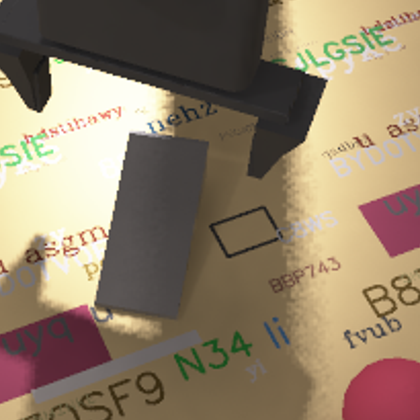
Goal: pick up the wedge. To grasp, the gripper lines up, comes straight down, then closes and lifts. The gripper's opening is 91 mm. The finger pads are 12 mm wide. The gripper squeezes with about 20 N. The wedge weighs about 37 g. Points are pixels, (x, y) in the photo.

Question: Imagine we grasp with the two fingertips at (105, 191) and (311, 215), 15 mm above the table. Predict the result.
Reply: It's held firmly, and lifts cleanly.
